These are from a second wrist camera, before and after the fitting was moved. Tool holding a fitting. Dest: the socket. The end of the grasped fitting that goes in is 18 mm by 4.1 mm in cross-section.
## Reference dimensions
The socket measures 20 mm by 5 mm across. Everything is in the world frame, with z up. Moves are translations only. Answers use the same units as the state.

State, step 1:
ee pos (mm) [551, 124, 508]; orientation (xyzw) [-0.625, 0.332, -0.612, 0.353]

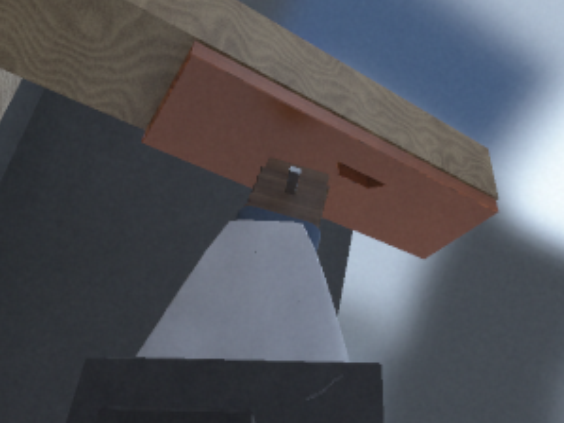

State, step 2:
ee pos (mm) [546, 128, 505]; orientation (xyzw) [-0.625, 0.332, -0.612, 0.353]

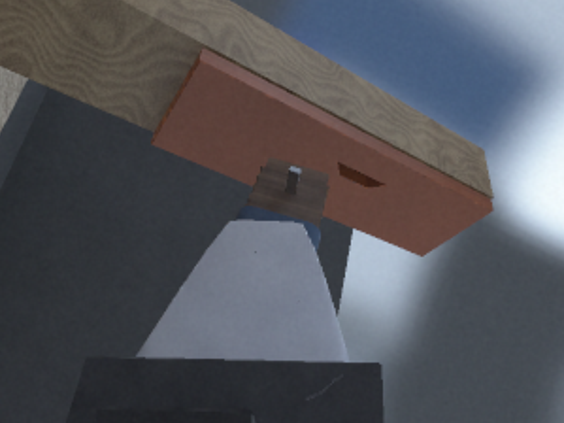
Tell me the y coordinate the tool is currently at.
128 mm
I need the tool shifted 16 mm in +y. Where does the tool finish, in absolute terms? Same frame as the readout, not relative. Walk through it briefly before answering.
Now at [546, 128, 505]
Move by [0, 16, 0]
x: 546 + 0 = 546
y: 128 + 16 = 144
z: 505 + 0 = 505
Answer: [546, 144, 505]
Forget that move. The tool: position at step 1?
[551, 124, 508]
